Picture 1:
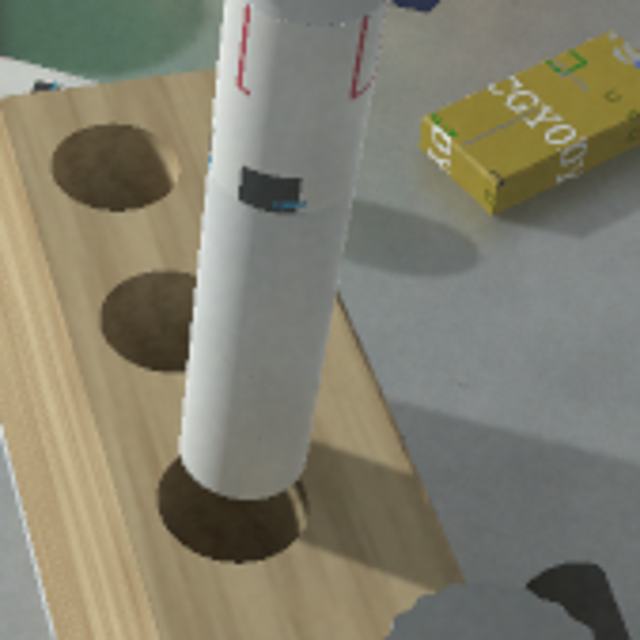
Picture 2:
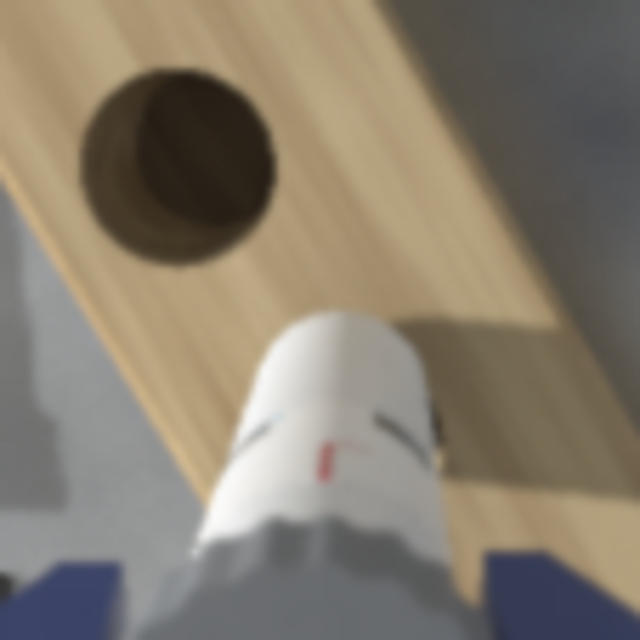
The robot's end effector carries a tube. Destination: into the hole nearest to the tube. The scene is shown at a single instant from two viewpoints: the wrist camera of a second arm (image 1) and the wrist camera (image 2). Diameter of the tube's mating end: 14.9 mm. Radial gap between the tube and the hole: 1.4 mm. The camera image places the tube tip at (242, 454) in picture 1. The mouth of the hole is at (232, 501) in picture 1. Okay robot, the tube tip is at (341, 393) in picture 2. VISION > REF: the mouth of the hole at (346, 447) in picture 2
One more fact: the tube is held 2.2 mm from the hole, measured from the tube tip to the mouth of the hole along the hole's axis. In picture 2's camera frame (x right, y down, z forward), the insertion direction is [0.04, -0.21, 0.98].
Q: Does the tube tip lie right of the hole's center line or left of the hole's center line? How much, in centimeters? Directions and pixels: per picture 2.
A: 0.04 cm left
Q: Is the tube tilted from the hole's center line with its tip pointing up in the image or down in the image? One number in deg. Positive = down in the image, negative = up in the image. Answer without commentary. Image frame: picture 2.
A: 0.0
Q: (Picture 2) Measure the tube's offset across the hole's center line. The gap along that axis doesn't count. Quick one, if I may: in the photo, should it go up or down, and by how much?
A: Down, 5.4 mm
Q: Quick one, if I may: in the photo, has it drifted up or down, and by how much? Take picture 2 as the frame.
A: Up, 5.4 mm
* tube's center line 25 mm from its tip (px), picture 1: (262, 310)
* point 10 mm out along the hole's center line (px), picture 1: (239, 447)
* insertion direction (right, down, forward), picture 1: [-0.01, 0.70, 0.72]
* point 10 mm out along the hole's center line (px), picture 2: (345, 470)
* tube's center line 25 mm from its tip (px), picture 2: (336, 448)
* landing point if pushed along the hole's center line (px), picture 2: (342, 388)
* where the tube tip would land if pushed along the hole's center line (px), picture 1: (240, 466)
